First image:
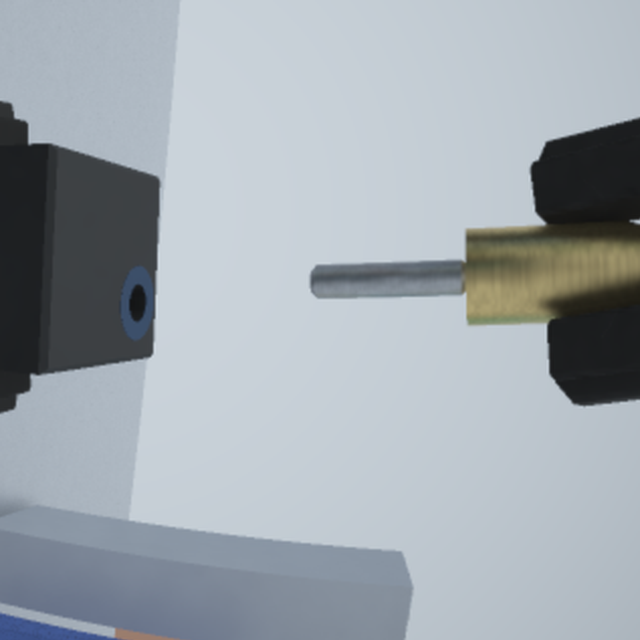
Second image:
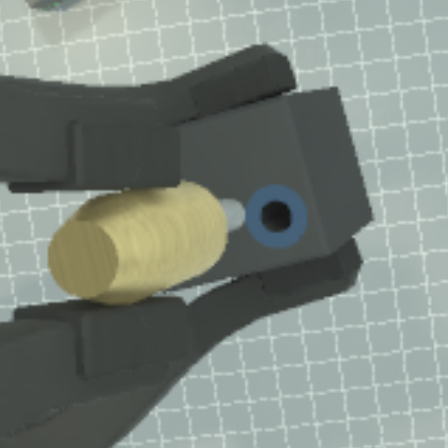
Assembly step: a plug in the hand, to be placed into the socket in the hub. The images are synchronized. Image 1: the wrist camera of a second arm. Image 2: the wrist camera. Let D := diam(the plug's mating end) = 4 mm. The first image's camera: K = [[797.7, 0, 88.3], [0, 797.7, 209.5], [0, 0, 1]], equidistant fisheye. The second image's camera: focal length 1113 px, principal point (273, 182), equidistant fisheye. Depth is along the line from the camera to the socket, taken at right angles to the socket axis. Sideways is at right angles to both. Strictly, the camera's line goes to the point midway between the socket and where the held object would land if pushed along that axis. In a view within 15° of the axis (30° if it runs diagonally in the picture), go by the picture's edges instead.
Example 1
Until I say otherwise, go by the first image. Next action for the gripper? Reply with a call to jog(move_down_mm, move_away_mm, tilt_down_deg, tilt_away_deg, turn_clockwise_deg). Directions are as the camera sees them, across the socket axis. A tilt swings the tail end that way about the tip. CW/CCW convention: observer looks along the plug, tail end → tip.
jog(3.4, -1.1, 3, -1, 0)
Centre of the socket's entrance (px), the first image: (137, 303)
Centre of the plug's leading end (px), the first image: (312, 281)
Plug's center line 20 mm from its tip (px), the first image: (484, 276)
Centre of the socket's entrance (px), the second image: (276, 216)
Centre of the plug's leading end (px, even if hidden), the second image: (231, 214)
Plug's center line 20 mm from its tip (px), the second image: (174, 231)
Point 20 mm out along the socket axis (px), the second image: (234, 239)
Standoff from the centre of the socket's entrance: 22 mm
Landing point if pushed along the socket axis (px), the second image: (277, 192)
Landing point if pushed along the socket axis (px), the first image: (142, 276)
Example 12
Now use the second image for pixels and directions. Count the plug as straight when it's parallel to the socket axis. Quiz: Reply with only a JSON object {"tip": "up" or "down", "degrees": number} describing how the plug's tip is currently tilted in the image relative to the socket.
{"tip": "down", "degrees": 3}
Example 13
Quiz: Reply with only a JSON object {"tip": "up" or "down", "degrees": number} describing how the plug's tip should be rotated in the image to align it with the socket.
{"tip": "up", "degrees": 3}
